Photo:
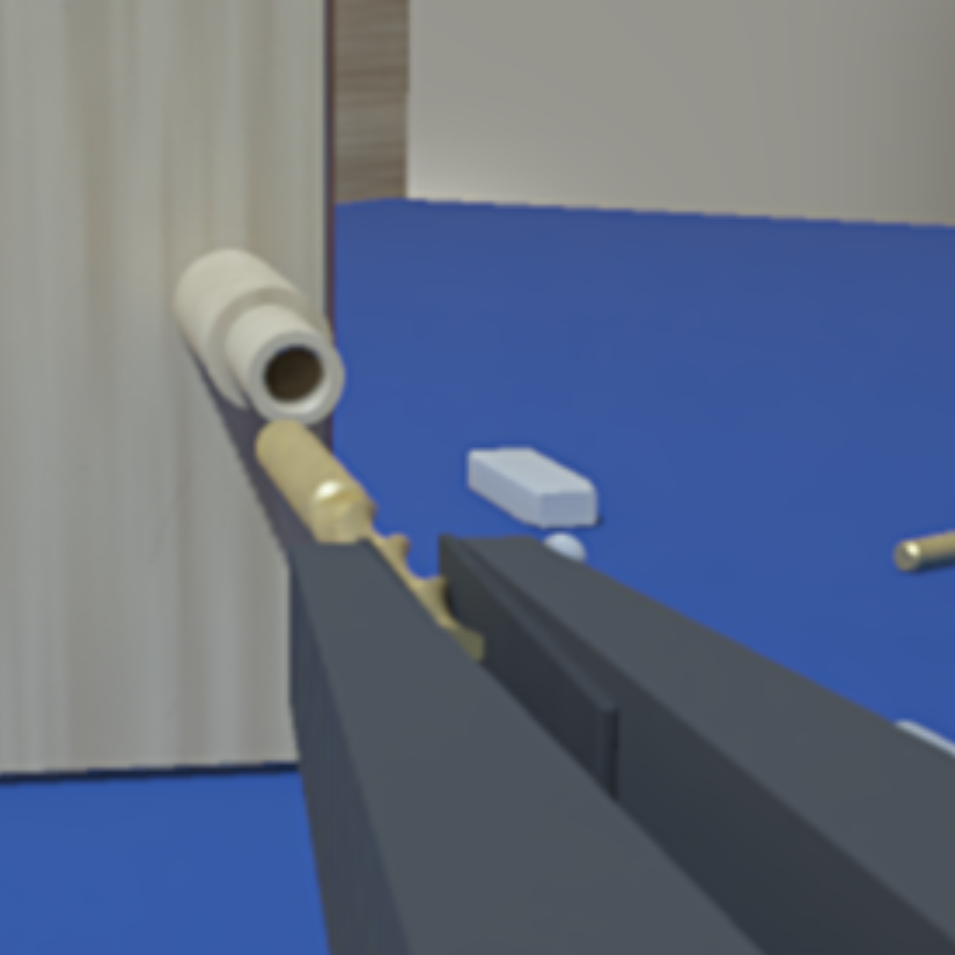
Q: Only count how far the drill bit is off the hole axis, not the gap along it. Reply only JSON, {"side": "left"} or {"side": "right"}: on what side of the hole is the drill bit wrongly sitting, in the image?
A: {"side": "left"}

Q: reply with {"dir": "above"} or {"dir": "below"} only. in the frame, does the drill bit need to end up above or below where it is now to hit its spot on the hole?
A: {"dir": "above"}

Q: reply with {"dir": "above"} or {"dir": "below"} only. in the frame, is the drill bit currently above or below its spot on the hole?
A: {"dir": "below"}

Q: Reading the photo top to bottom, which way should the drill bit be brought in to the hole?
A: Toward the top
